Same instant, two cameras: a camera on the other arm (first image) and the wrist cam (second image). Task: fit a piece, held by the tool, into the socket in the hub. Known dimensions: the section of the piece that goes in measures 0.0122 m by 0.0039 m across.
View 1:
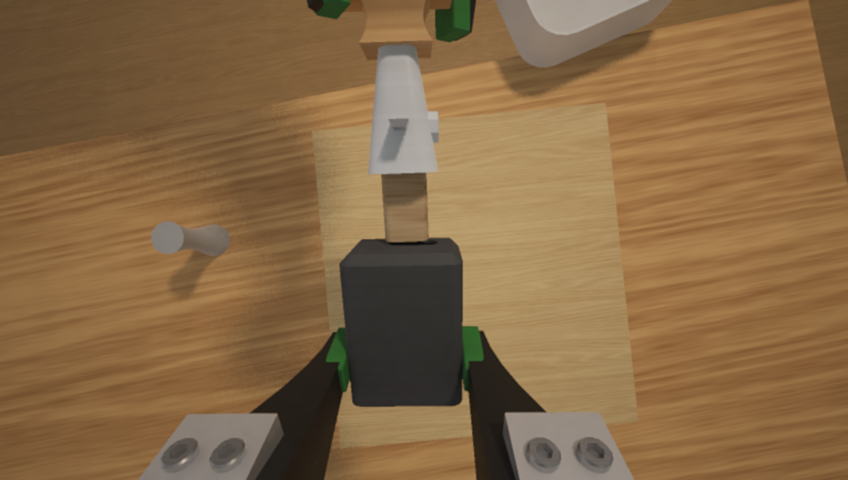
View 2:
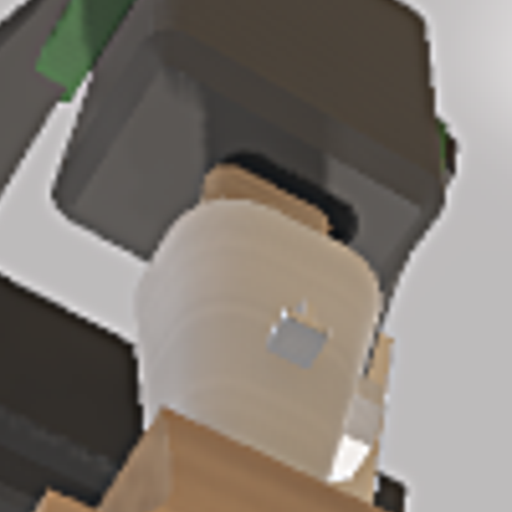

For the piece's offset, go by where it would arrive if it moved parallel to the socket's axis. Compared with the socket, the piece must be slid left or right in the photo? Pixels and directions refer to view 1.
Right
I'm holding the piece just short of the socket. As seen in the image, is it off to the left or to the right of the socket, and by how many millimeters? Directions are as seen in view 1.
To the left, 1.7 mm
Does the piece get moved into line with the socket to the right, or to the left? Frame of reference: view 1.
right
